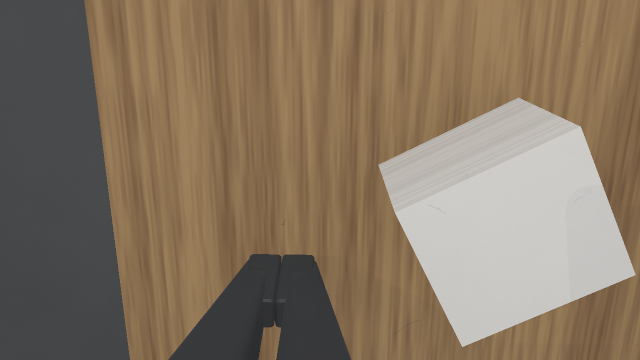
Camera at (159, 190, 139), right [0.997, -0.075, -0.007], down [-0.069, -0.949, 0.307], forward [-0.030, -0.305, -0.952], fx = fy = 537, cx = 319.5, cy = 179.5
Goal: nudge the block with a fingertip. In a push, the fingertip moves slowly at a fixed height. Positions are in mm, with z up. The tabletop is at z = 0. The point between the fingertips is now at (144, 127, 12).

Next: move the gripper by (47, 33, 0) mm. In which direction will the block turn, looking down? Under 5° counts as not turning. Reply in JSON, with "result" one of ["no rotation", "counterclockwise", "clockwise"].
{"result": "clockwise"}

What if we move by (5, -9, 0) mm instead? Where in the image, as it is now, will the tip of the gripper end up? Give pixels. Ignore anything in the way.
(303, 295)

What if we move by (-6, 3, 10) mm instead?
(251, 275)

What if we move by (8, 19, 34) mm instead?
(298, 253)
